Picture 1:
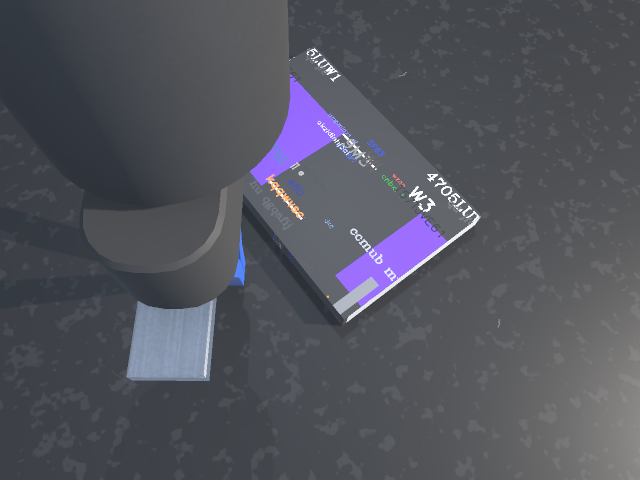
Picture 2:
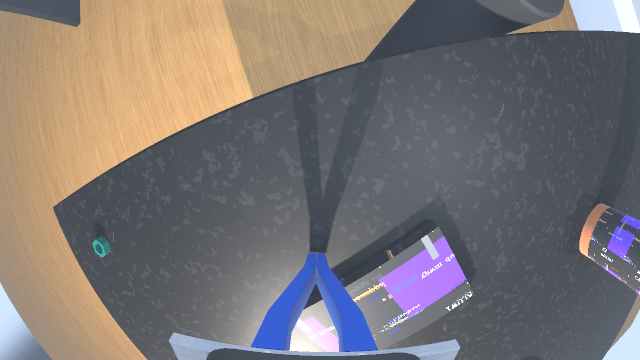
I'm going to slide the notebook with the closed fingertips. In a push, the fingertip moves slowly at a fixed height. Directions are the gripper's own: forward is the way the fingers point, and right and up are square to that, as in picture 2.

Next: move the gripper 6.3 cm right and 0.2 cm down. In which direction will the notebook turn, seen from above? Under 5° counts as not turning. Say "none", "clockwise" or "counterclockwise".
clockwise

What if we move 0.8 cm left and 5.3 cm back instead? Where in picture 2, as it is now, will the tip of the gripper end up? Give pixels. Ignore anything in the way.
(299, 316)

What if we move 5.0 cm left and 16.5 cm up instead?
(240, 3)

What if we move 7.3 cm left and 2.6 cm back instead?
(198, 275)

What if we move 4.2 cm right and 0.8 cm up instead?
(380, 251)
